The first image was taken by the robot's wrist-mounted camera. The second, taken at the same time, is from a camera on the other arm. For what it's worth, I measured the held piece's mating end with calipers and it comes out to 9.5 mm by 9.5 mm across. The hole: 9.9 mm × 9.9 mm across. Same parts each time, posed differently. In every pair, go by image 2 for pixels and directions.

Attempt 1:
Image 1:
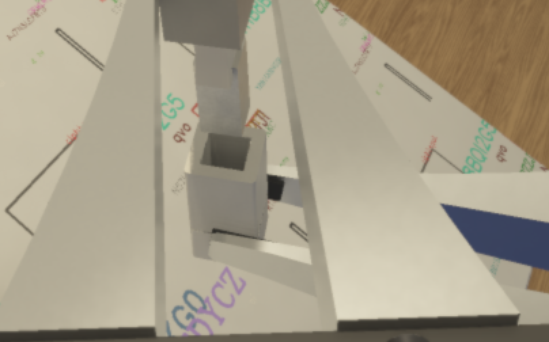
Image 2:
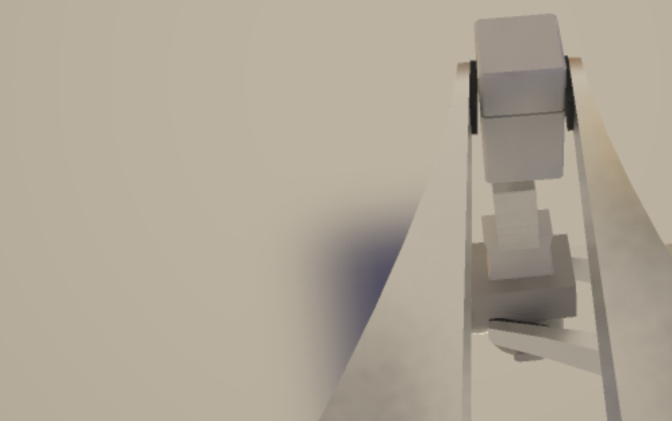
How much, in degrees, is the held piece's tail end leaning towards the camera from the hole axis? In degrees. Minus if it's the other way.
-1
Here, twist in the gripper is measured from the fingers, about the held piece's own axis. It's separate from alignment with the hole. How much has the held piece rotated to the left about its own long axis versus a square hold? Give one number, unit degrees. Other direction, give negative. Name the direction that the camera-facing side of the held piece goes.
-16
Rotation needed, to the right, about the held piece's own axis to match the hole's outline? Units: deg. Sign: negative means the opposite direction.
-1
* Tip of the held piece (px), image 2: x=512, y=175

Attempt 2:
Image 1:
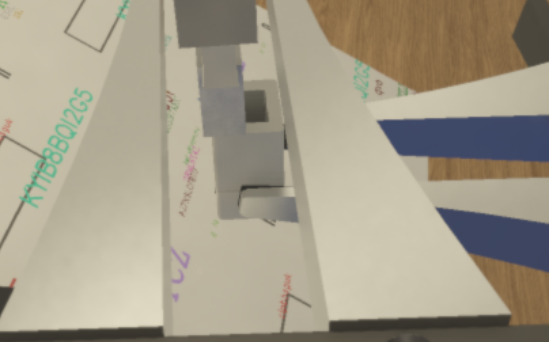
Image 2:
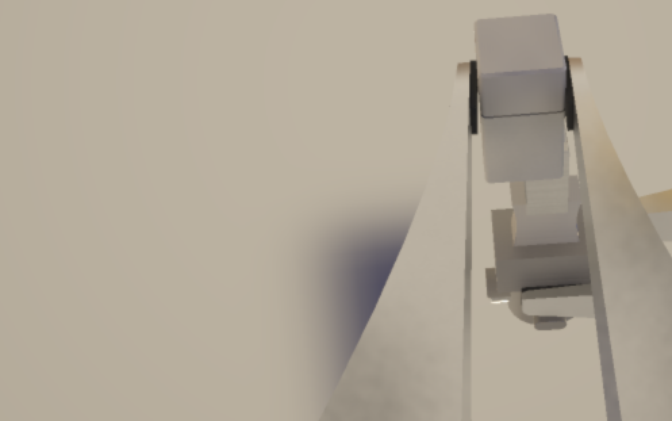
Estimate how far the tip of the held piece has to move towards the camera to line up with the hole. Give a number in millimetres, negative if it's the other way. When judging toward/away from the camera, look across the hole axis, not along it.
5.7
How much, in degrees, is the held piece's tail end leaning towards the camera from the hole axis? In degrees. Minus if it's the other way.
0
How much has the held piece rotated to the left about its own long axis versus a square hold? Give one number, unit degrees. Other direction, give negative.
0
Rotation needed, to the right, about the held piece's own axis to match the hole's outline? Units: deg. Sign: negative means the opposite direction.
0
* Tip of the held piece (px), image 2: x=545, y=136

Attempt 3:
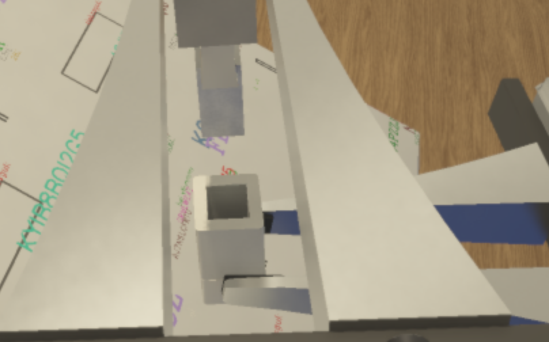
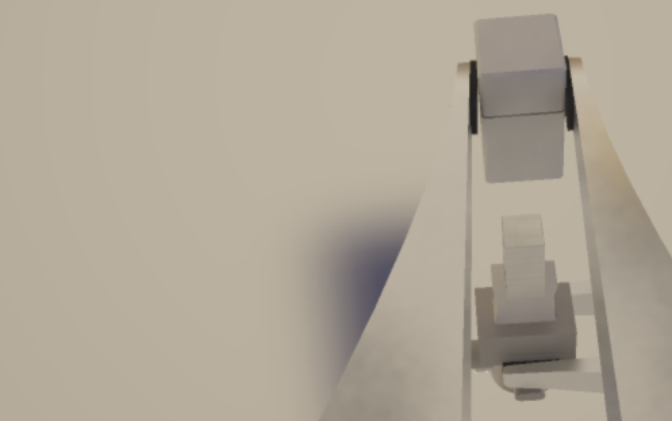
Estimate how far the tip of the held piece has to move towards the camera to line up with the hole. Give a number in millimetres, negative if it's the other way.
0.0
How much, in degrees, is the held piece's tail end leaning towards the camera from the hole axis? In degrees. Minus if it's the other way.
0
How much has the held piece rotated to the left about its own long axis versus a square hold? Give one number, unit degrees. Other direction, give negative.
0
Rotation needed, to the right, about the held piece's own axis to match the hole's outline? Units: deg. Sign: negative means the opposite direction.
0
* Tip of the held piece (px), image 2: x=522, y=230
